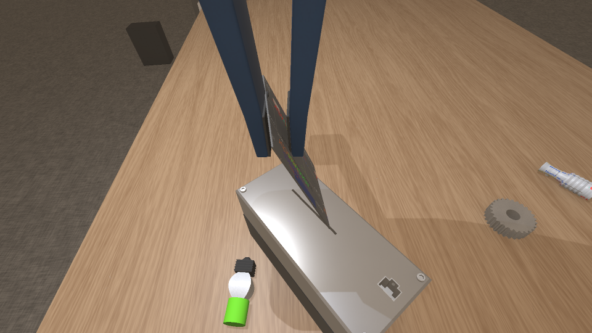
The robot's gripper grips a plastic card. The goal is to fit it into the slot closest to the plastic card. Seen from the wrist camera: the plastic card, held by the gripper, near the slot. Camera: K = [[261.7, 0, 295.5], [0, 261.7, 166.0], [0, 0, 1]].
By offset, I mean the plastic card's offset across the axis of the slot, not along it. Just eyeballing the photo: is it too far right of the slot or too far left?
It's too far right.

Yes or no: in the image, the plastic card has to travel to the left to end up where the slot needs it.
Yes

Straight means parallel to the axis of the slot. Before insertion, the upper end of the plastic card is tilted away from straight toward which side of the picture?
Left

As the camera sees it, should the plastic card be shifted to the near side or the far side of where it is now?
the far side

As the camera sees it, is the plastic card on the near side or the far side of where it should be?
the near side

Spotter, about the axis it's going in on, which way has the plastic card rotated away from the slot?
Clockwise

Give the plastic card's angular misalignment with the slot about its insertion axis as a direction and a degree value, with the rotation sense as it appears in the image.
clockwise 29.8 deg

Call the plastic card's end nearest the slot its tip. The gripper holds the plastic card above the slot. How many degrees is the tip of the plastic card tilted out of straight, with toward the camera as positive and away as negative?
-6.5°

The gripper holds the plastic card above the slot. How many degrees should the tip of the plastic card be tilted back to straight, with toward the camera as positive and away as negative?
+6.5°

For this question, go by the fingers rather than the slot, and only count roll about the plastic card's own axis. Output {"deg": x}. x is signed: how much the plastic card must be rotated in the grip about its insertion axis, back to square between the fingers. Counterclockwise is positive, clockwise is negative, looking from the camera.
{"deg": -9.9}
